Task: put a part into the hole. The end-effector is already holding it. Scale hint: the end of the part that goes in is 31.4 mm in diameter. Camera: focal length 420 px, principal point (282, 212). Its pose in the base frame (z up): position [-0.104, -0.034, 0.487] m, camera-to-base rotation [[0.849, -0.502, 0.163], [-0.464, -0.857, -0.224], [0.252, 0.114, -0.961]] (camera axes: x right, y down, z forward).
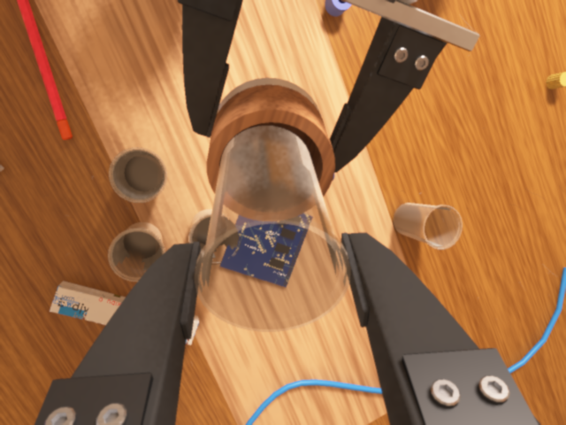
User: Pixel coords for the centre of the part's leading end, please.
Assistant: (266, 167)
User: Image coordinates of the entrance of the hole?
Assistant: (271, 170)
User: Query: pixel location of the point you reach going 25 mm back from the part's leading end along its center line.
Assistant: (268, 209)
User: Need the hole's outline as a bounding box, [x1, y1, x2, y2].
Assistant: [219, 122, 322, 212]
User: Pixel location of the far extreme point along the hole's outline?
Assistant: (274, 212)
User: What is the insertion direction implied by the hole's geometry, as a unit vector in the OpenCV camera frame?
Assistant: [-0.06, -0.59, 0.80]
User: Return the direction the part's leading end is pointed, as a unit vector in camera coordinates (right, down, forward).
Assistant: [-0.06, -0.59, 0.80]
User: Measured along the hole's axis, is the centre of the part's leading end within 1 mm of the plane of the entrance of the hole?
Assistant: Yes
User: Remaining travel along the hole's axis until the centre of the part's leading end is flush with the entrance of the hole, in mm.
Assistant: 1 mm
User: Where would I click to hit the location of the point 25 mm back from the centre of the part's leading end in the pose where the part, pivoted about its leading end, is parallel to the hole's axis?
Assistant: (268, 209)
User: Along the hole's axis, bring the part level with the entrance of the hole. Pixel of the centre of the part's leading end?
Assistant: (266, 166)
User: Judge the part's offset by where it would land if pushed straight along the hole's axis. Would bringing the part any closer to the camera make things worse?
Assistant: Yes
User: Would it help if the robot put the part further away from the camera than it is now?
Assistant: Yes
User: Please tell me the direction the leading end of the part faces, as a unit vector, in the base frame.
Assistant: [0.37, 0.36, -0.86]
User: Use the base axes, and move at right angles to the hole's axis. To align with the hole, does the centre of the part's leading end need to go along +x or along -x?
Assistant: +x
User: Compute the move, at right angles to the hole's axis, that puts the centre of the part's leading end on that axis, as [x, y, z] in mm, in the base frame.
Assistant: [1.1, -2.1, -0.4]
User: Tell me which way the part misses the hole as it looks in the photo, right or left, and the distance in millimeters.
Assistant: Left, 2 millimeters
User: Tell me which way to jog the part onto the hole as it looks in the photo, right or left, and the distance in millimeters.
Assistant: Right, 2 millimeters
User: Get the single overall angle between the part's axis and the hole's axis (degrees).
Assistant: 0
